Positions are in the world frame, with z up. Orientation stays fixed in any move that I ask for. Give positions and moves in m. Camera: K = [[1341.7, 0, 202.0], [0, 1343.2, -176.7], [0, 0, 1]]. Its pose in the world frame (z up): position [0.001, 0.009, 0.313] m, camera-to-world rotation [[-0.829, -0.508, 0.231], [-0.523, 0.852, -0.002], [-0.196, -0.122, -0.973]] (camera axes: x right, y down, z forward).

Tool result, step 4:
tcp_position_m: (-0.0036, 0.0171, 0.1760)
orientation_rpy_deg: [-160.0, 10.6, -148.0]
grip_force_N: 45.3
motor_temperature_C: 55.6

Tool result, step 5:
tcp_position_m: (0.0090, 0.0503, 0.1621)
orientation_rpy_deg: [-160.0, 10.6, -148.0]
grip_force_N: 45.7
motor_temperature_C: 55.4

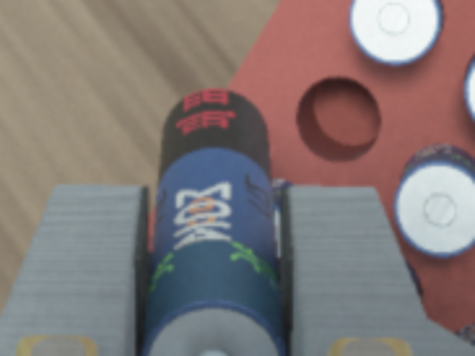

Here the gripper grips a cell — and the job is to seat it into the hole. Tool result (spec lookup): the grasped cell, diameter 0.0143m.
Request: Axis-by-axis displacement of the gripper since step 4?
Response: (0.0126, 0.0332, -0.0139)
